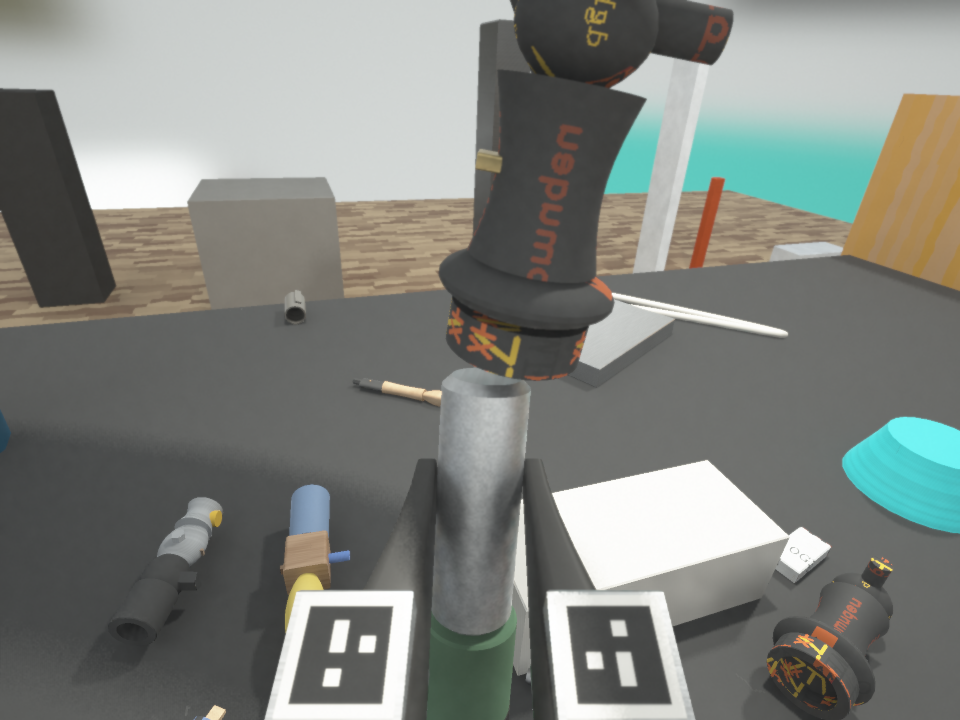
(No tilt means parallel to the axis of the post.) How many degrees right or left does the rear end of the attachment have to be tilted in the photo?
7° left.

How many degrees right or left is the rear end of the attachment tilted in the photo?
7° right.

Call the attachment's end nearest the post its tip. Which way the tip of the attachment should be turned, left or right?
It should be turned to the right.

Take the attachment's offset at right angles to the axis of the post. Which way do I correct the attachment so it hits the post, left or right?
left

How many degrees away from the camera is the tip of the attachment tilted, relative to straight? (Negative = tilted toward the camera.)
14°
